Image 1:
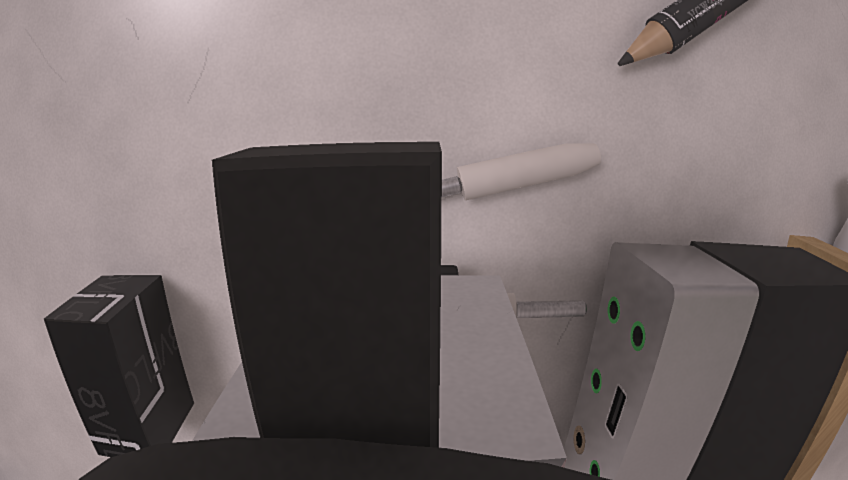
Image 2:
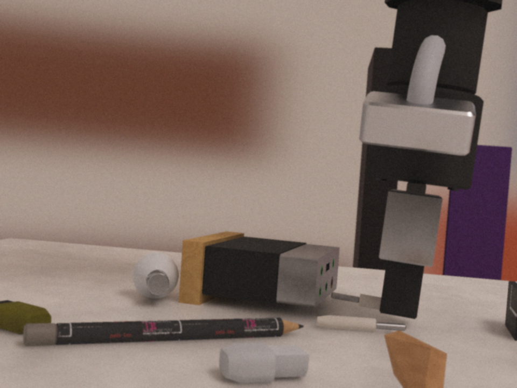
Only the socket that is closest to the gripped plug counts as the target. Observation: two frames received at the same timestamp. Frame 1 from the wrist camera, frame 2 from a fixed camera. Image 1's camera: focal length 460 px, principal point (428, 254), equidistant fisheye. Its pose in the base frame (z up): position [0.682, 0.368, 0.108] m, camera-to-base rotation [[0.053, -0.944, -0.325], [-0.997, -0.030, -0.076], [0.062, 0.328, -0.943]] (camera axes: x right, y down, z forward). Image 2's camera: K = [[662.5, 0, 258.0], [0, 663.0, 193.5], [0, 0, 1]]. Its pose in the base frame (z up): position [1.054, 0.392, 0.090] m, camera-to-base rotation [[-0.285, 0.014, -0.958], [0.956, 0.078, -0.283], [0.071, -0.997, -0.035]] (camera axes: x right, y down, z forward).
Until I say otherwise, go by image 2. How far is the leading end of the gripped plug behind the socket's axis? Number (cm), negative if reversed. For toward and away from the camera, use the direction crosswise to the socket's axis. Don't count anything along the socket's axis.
0.03
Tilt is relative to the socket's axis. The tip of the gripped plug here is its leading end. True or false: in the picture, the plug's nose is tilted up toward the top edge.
True
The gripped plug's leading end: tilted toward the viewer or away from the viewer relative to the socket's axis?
toward
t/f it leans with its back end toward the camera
false
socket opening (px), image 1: (613, 310)
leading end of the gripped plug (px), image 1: (585, 308)
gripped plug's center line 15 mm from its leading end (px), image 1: (525, 309)
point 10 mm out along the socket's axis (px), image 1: (577, 310)
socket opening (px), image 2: (320, 291)
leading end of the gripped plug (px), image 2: (331, 295)
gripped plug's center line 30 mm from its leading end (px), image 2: (378, 303)
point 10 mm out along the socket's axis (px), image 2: (335, 293)
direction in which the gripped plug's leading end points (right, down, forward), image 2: [-0.96, -0.14, 0.23]
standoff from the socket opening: 0.74 cm
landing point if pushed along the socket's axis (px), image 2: (320, 293)
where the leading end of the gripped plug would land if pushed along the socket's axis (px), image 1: (611, 308)
